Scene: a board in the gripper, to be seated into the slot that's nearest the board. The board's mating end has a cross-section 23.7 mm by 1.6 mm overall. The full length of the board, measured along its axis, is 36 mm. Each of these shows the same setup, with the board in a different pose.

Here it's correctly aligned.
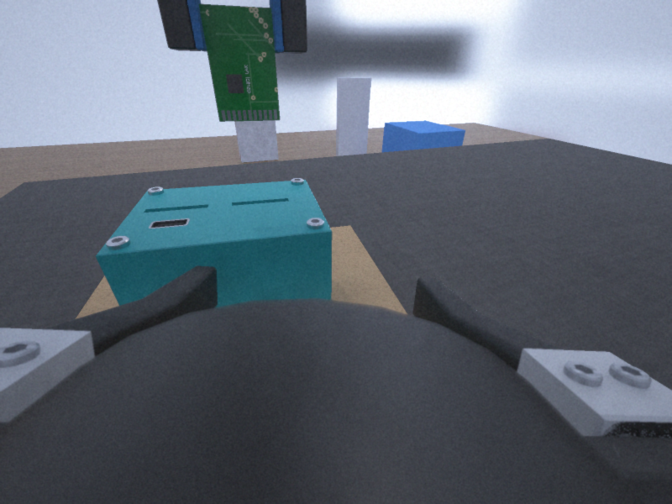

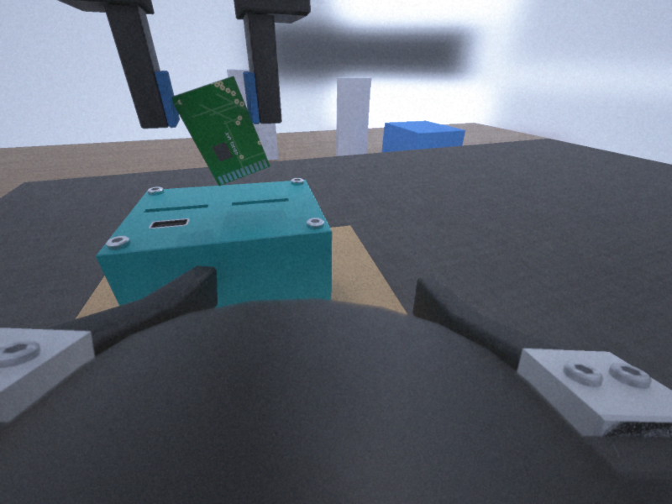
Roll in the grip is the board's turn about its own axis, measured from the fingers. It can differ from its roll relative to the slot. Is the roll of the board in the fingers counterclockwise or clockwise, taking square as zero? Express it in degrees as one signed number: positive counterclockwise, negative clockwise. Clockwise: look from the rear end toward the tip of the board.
1

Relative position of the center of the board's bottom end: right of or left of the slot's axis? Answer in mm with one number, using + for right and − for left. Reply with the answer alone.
-5.3

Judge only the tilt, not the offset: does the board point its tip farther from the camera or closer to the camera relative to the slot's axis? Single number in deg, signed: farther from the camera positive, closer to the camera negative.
7

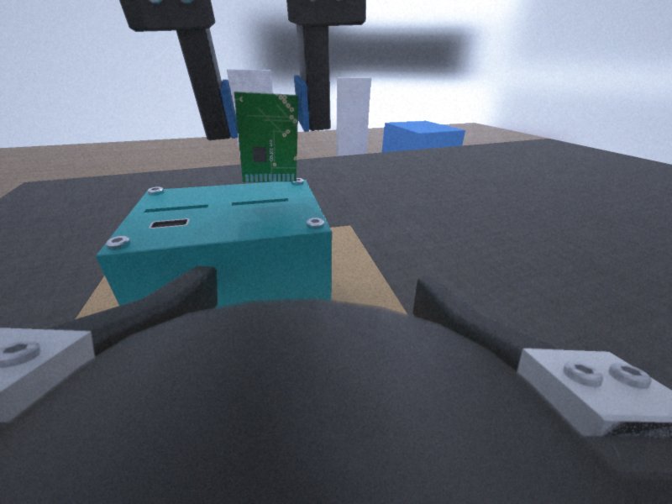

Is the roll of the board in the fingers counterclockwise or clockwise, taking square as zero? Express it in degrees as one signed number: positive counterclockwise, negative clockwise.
0

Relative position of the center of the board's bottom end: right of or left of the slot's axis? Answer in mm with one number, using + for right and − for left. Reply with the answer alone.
5.2

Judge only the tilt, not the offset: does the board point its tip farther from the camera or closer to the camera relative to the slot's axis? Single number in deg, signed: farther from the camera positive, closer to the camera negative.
9

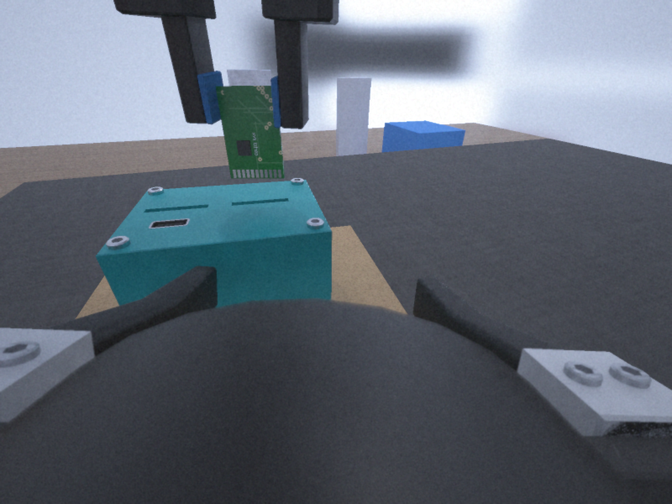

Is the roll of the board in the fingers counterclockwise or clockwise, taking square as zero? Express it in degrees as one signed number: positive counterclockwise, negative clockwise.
3

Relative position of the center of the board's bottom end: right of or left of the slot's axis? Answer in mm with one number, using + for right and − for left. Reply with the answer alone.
0.1

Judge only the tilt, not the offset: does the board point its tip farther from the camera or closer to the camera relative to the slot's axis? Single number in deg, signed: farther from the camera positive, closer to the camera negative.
-4

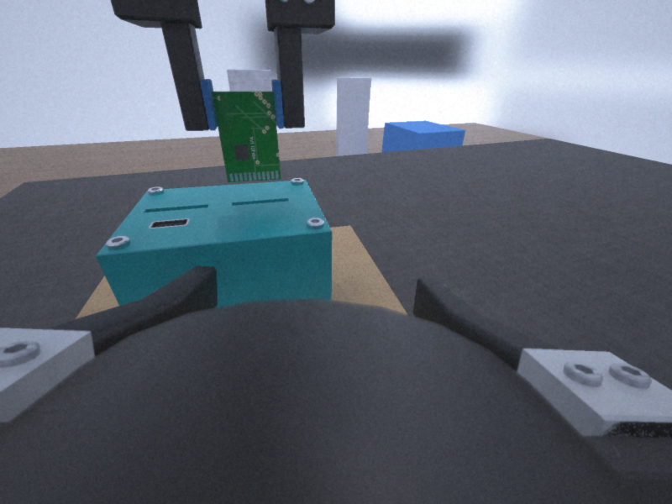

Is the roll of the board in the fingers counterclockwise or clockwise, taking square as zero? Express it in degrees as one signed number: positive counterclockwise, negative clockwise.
0

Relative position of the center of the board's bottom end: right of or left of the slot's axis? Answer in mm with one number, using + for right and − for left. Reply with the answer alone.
-1.3

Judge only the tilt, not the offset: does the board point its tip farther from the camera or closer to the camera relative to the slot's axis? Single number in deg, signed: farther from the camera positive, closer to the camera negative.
0

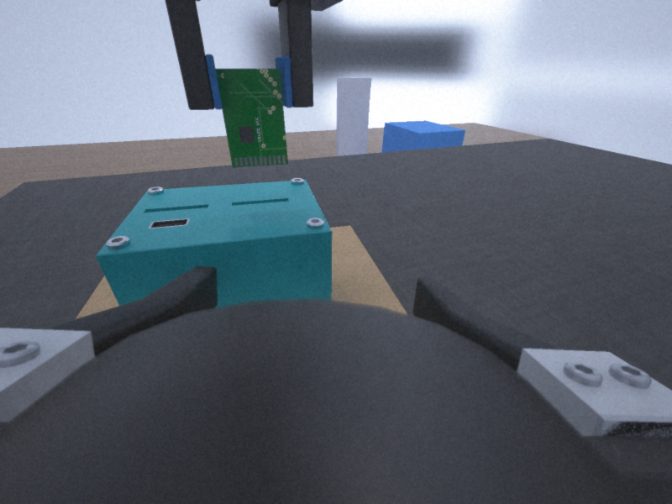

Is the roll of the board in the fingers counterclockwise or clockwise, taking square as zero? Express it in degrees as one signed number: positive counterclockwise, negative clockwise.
-7

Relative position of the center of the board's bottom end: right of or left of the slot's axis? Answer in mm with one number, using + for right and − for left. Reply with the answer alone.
2.0

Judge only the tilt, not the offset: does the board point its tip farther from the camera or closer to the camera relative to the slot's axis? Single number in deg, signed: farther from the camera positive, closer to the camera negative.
-2

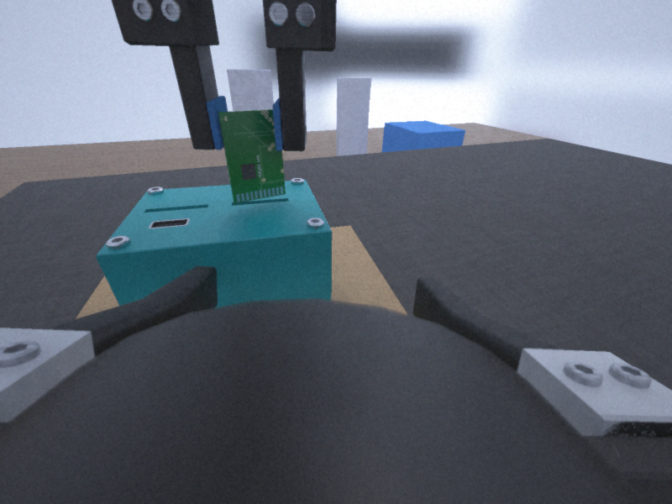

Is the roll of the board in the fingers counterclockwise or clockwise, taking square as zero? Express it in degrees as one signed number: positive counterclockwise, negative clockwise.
28

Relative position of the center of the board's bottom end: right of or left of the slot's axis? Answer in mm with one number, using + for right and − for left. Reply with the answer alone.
0.1

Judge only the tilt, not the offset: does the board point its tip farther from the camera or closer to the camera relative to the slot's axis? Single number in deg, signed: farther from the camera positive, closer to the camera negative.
0

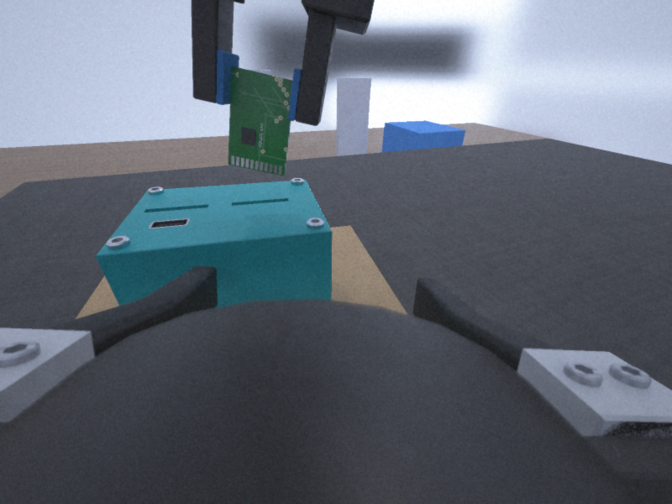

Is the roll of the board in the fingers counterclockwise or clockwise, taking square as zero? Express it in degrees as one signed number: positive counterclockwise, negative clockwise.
0
